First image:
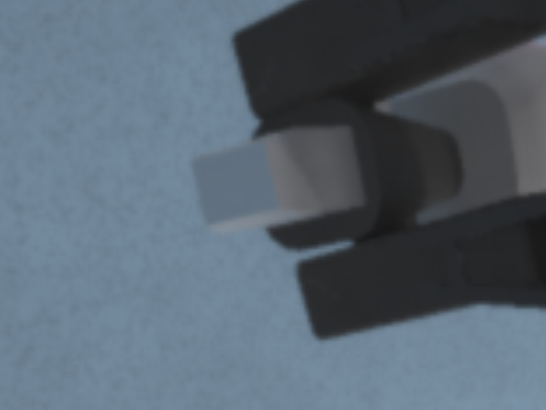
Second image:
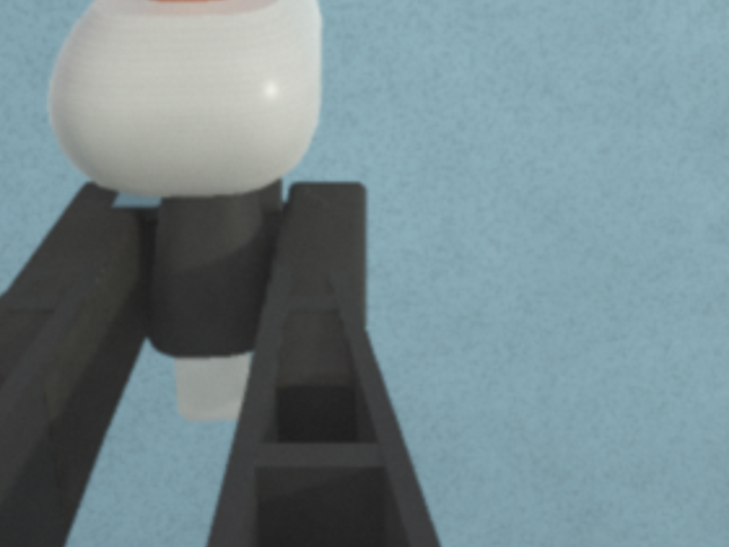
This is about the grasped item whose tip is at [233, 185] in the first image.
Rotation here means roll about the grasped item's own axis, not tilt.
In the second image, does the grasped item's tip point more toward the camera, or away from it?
Away
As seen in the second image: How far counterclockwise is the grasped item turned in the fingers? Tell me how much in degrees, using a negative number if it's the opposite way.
4
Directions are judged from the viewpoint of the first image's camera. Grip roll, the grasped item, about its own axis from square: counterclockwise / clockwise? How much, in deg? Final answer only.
4° clockwise
